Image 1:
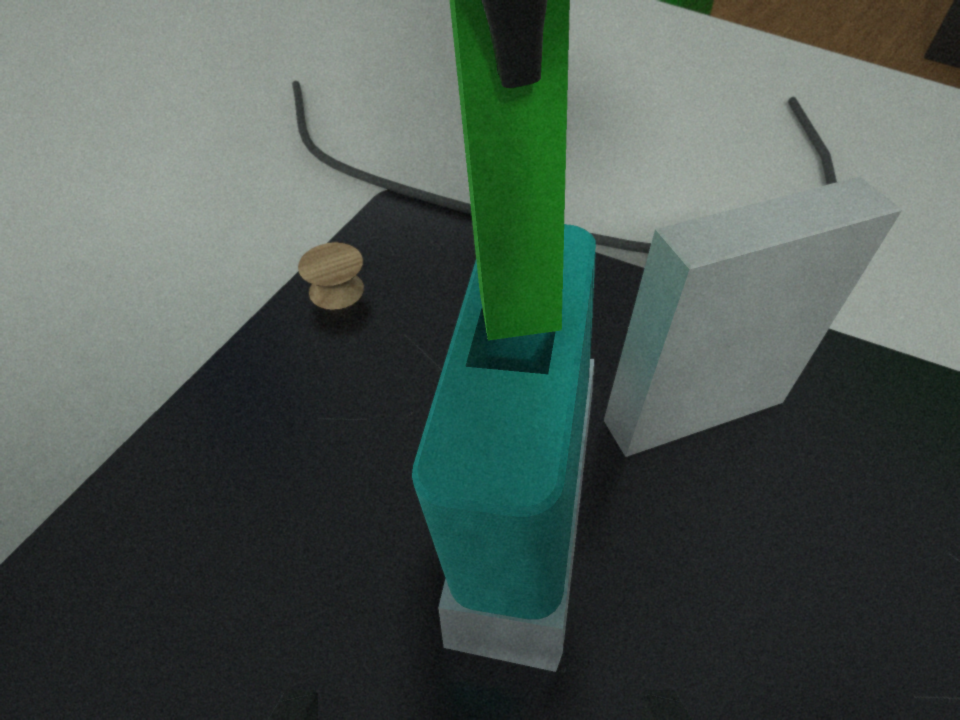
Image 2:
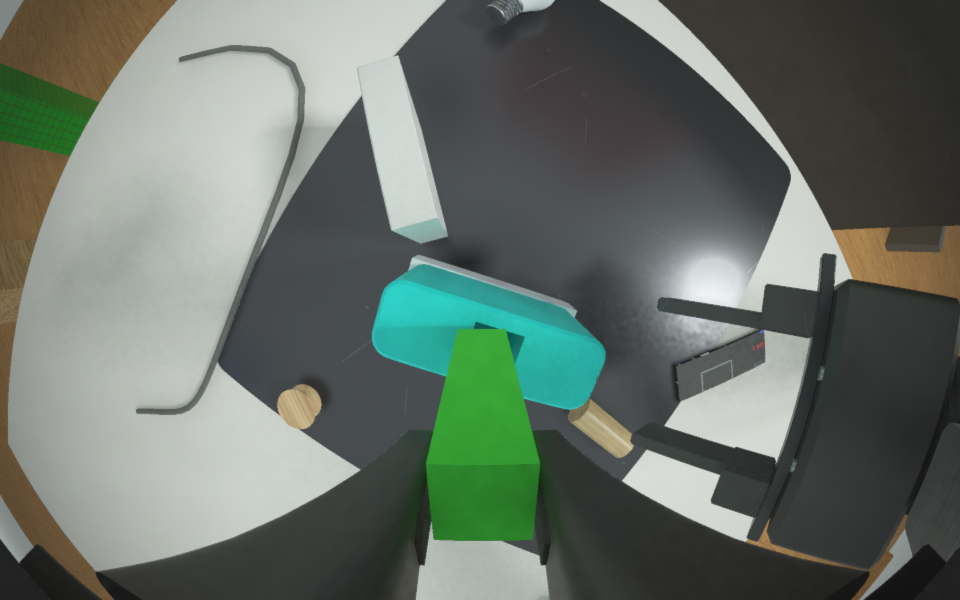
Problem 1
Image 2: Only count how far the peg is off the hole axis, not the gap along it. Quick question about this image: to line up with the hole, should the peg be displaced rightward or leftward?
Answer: It should be displaced rightward.
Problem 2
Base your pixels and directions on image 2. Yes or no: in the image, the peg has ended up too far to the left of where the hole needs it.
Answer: Yes
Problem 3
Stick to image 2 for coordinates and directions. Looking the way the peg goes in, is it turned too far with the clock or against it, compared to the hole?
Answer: Against it
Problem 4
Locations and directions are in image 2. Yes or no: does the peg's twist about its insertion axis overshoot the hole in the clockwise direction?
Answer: No
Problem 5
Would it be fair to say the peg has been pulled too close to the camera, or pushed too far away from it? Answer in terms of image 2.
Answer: pulled
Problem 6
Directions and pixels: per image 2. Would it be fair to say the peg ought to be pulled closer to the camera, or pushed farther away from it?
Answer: pushed
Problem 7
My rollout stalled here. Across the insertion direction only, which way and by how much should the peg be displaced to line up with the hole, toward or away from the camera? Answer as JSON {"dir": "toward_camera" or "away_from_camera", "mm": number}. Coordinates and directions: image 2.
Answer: {"dir": "away_from_camera", "mm": 3}
